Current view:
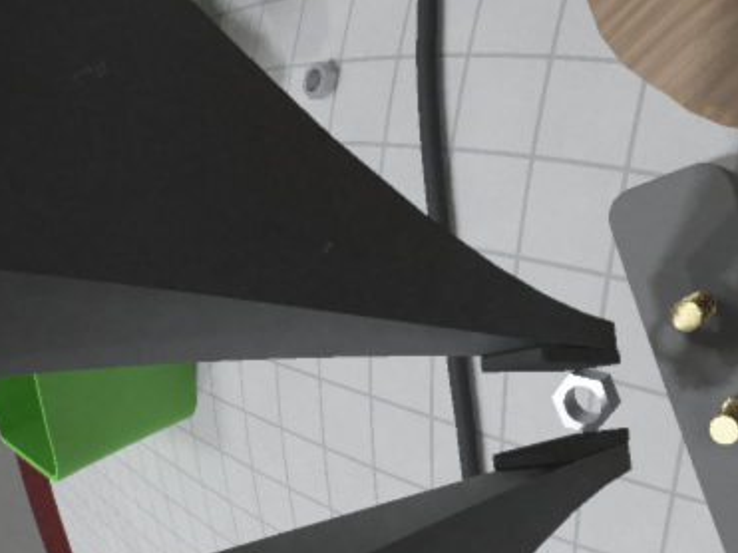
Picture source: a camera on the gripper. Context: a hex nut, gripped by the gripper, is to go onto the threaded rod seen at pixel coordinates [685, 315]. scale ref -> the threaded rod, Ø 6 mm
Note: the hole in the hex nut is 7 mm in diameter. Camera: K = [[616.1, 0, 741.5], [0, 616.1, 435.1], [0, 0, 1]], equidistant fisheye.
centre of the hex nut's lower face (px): [592, 394]
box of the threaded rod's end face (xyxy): [670, 300, 701, 331]
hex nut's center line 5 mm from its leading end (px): [582, 404]
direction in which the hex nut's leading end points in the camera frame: [0.14, -0.40, 0.91]
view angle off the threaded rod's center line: 19 degrees
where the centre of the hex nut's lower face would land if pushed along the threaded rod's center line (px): [617, 377]
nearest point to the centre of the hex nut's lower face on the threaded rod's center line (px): [665, 327]

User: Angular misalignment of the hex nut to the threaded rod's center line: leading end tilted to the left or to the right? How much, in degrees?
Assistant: left, 3 degrees

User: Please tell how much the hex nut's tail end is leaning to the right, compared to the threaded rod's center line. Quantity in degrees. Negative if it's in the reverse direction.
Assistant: +3

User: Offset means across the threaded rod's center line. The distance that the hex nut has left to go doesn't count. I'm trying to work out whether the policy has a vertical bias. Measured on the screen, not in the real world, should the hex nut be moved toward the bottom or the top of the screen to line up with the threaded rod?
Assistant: Top

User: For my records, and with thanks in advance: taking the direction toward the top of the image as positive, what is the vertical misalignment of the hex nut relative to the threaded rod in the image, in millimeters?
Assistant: -12.2 mm

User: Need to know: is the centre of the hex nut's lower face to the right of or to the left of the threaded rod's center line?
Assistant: left

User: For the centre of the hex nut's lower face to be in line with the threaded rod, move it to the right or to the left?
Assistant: right
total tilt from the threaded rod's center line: 4 degrees
